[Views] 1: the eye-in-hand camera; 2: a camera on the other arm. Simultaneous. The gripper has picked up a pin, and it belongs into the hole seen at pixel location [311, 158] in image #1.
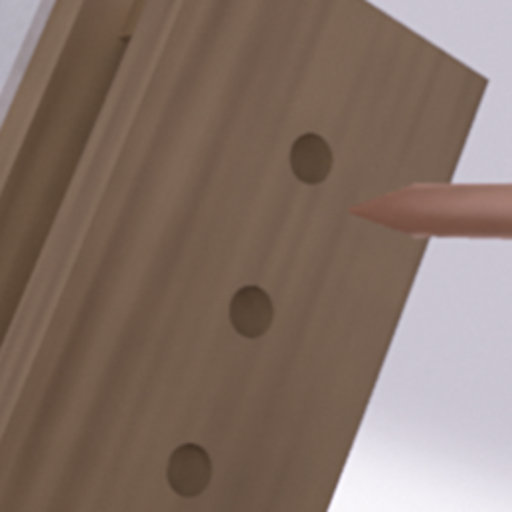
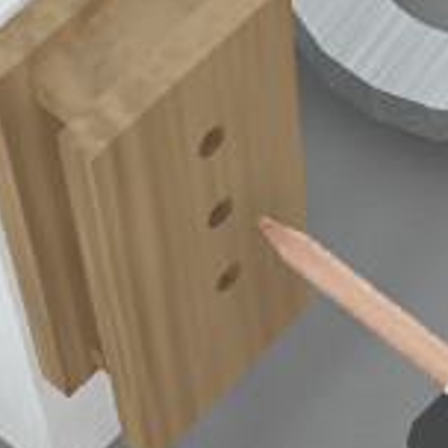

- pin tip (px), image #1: (351, 210)
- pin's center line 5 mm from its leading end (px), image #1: (434, 210)
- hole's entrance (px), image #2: (212, 141)
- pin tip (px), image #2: (257, 218)
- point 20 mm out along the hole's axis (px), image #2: (413, 286)
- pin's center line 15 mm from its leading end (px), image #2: (405, 334)
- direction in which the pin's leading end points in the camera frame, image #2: [-0.74, -0.56, 0.37]
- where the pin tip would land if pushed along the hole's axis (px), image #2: (206, 180)
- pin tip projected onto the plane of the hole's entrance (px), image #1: (272, 213)

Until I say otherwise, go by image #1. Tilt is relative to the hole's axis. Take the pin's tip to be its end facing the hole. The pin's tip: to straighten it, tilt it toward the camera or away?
Toward, by 2°.

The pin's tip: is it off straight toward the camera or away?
Away, by 2°.

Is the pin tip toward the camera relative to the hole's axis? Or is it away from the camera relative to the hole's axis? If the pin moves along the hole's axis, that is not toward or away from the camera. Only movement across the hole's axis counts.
toward

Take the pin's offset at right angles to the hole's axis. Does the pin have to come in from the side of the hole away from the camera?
No

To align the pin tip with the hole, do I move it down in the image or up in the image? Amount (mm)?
up, 3.0 mm

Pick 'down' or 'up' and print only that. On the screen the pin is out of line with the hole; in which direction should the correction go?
up

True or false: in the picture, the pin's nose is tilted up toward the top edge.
True

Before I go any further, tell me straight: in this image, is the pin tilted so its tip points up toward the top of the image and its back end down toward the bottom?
Yes

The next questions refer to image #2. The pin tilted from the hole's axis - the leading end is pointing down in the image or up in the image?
up
